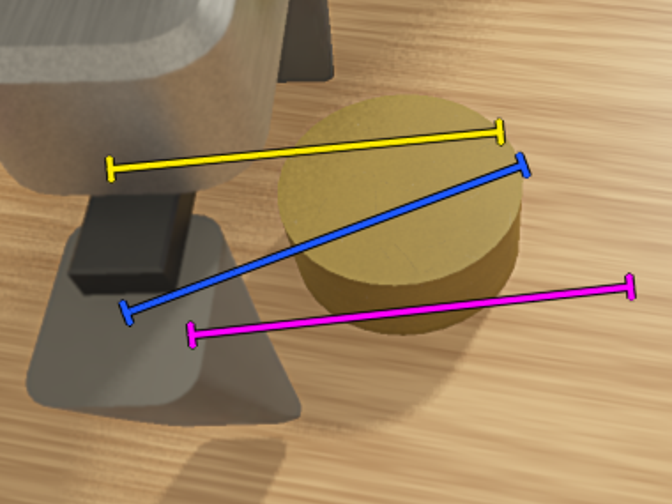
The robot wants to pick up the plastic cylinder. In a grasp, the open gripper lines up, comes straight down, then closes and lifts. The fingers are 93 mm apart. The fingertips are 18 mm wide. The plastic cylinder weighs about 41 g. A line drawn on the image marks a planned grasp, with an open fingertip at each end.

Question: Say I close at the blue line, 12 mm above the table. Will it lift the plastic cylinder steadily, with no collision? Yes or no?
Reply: Yes
